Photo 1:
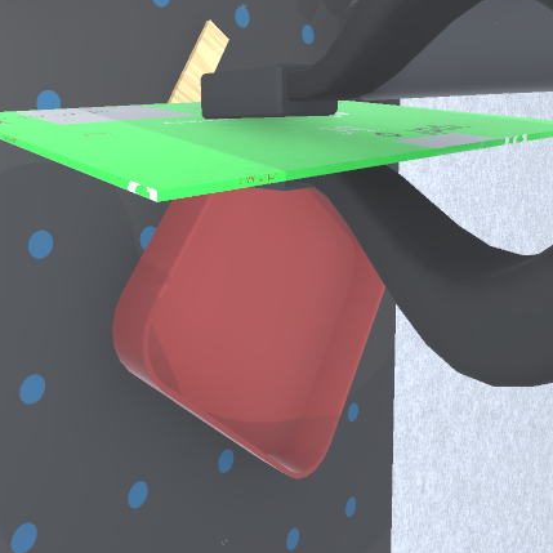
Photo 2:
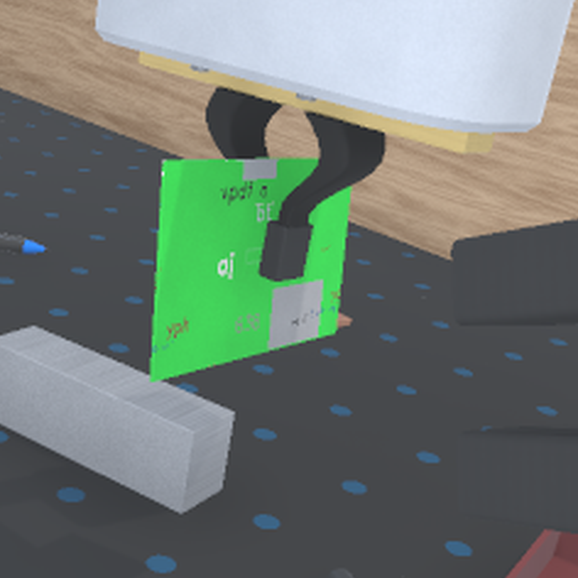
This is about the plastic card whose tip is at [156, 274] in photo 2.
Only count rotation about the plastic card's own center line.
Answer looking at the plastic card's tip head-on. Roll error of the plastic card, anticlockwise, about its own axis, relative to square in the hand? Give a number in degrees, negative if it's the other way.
8
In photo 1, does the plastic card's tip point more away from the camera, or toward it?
Away
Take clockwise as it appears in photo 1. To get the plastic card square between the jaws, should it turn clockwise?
No
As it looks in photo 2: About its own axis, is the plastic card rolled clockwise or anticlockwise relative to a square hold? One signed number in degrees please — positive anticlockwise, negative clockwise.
8
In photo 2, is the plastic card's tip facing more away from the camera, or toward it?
Toward
